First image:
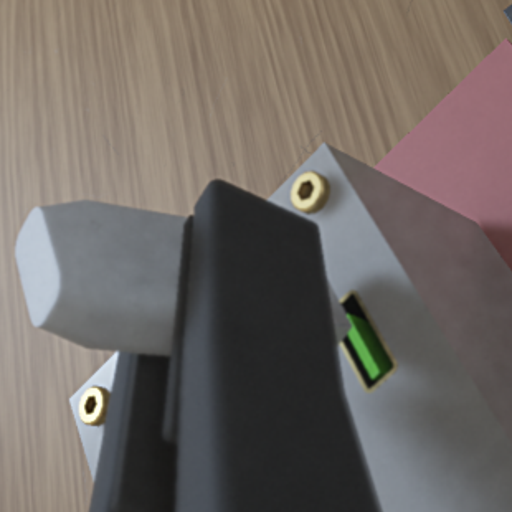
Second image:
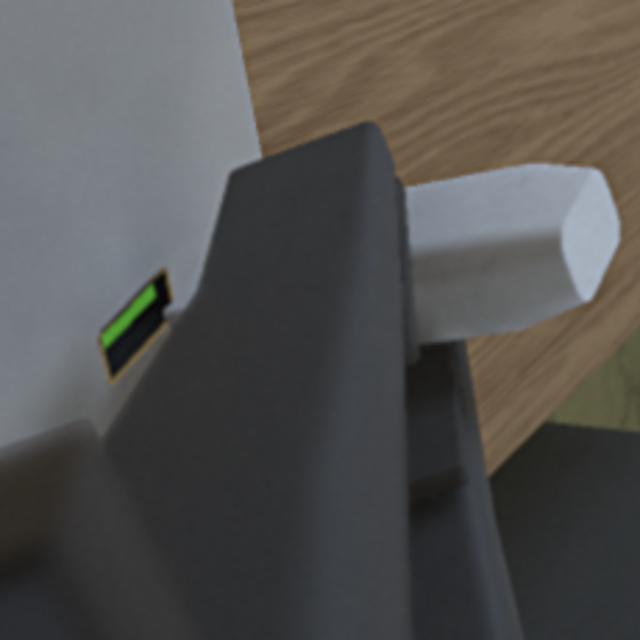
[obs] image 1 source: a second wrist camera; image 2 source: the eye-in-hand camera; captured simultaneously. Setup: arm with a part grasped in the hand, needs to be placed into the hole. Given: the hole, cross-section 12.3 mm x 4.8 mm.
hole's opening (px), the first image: (360, 340)
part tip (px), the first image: (326, 303)
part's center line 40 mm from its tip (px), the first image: (43, 266)
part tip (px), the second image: (198, 300)
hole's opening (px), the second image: (138, 324)
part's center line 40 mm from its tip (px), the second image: (582, 235)
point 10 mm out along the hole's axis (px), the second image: (231, 333)
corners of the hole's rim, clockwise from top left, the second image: (164, 269), (174, 312), (110, 381), (99, 337)
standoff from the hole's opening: 4 mm
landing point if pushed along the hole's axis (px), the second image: (164, 297)
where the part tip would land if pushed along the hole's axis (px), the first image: (344, 309)
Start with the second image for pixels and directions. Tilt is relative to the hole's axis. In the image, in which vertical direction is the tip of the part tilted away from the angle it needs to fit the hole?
Down
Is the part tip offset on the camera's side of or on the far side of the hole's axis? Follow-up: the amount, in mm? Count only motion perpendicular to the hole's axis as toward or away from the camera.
far side, 4 mm
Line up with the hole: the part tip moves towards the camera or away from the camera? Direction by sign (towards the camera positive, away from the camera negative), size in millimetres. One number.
4
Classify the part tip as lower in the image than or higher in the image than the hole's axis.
higher
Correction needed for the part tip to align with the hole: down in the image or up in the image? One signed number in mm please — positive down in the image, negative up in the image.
3
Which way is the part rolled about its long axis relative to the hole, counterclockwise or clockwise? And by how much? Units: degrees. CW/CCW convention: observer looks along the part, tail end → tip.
counterclockwise, 1°
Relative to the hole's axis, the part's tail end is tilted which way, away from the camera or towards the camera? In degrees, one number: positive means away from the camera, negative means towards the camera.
-6
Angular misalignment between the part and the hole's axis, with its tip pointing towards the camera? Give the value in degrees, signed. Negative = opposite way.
-6
